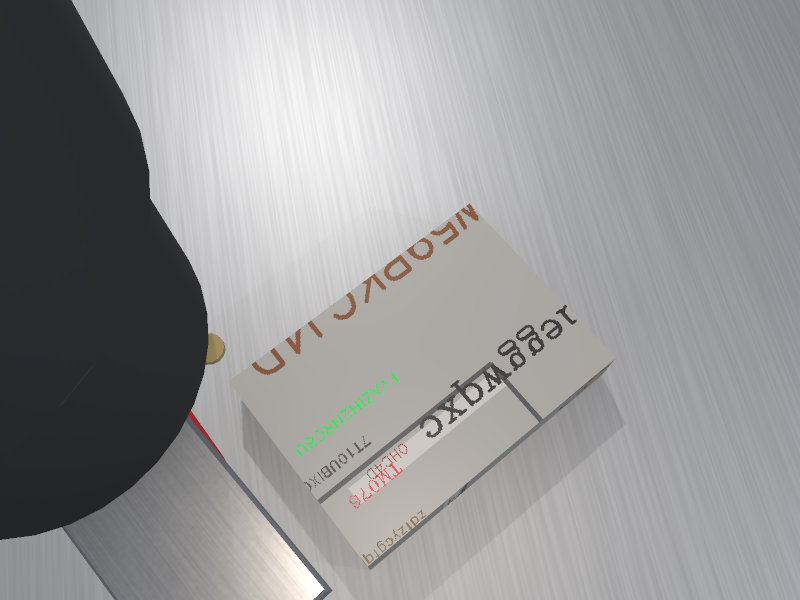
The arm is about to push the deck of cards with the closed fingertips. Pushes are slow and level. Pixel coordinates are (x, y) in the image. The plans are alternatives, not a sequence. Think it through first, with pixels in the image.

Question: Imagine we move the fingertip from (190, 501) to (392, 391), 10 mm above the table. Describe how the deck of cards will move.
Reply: Center of mass: (422, 378)
Looking along the push, its line passes 1 mm left of the center of mass.
That leaves almost no lever to turn it.
Answer: It slides along with almost no turn.

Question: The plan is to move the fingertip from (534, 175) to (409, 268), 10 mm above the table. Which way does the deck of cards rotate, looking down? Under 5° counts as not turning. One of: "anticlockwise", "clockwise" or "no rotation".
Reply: Center of mass: (422, 378)
Looking along the push, its line passes 31 mm right of the center of mass.
Pushing on the right turns it counterclockwise.
Answer: anticlockwise

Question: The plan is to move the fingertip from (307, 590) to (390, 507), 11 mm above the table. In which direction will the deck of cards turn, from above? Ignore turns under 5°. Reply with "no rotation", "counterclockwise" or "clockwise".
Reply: Center of mass: (422, 378)
Looking along the push, its line passes 21 mm right of the center of mass.
Pushing on the right turns it counterclockwise.
Answer: counterclockwise
